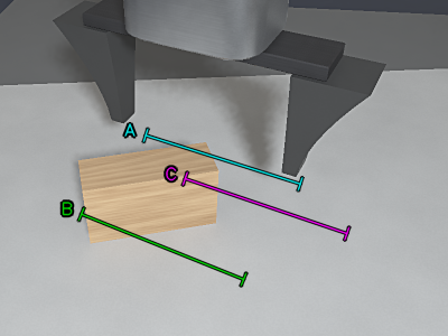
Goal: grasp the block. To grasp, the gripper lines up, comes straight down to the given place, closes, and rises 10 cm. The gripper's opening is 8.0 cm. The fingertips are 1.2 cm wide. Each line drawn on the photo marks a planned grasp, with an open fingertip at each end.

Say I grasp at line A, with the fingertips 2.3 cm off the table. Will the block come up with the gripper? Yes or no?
No
